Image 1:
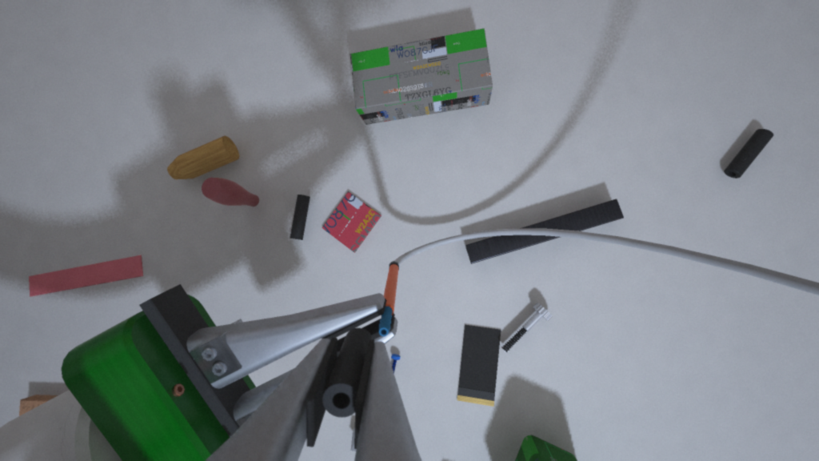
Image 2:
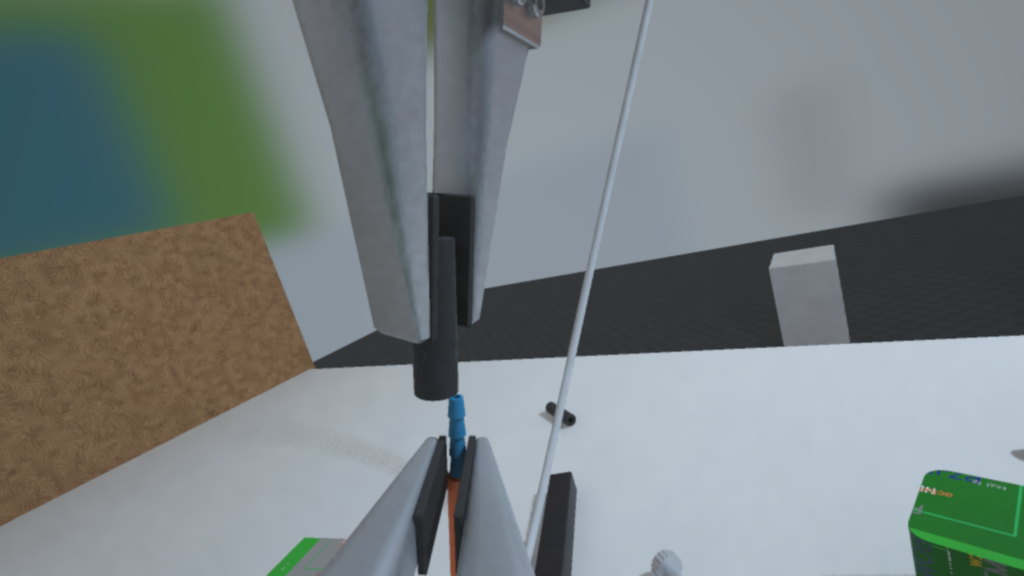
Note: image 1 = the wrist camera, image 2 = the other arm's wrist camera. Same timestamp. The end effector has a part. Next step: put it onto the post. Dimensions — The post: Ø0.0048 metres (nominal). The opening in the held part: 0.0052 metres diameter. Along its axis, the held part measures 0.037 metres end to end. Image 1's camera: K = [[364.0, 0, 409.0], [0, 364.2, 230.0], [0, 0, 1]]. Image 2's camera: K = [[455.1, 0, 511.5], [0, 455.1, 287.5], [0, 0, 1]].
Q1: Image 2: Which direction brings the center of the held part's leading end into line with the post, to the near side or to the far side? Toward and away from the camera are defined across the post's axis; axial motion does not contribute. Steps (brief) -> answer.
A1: Image 2: leading end at (436, 392), post at (456, 396)
Image 1: leading end at (358, 340), post at (383, 332)
Let g be the gap along the axis, d the offset away from image 2's camera, and s the offset to the right in image 2
s ≈ -4.8 mm
In image 2 it looks 1.3 mm out along the axis: 0.91 g + 0.41 d + 0.01 s = 1.3
In image 1 it looks 4.4 mm out along the axis: 0.43 g - 0.66 d + 0.62 s = 4.4
Solving: g = 5.0 mm, d = -7.9 mm
Final answer: Far side
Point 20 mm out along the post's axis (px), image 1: (379, 357)
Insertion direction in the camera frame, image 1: [0.00, -0.16, 0.99]
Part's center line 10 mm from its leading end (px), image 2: (435, 352)
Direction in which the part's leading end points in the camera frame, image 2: [0.00, 0.98, 0.19]
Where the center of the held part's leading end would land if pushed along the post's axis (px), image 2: (437, 411)
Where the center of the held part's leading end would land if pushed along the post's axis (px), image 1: (360, 334)
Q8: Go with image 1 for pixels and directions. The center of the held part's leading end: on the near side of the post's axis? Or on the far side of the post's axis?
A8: Far side
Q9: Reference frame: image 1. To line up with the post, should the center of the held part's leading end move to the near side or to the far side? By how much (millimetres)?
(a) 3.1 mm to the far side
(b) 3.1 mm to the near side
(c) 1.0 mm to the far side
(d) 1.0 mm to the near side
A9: b
